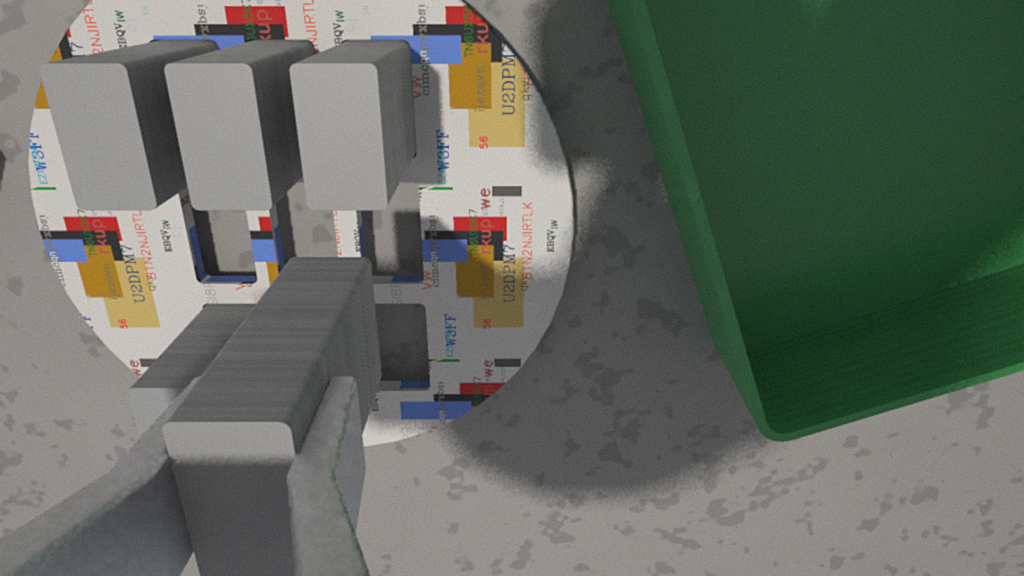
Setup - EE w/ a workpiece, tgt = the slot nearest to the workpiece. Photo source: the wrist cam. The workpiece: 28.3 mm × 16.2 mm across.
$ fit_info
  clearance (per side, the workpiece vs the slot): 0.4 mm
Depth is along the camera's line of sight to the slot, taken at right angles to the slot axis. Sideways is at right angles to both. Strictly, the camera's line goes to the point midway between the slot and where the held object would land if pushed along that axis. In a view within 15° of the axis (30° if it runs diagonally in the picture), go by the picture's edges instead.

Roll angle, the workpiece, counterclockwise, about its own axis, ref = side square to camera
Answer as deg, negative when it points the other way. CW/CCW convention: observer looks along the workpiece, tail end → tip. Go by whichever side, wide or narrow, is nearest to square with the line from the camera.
29
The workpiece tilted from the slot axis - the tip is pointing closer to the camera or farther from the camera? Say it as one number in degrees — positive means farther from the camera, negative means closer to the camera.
0
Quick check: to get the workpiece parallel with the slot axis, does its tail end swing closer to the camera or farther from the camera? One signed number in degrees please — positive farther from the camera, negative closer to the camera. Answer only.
0
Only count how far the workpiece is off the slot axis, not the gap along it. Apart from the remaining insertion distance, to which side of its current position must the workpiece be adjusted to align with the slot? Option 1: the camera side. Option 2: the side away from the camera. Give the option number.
1
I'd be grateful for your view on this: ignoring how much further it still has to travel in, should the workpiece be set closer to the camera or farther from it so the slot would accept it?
closer
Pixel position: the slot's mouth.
(389, 234)
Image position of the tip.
(337, 320)
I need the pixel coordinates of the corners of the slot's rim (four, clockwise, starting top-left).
(353, 182), (418, 182), (424, 283), (363, 283)
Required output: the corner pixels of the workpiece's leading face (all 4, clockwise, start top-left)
(288, 256), (370, 256), (382, 379), (306, 379)
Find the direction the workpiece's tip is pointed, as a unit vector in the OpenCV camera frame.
[0.00, -0.42, 0.91]
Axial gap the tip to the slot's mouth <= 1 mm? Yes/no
No
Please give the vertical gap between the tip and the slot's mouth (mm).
50.1
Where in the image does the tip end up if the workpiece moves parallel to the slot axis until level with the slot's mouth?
(379, 235)
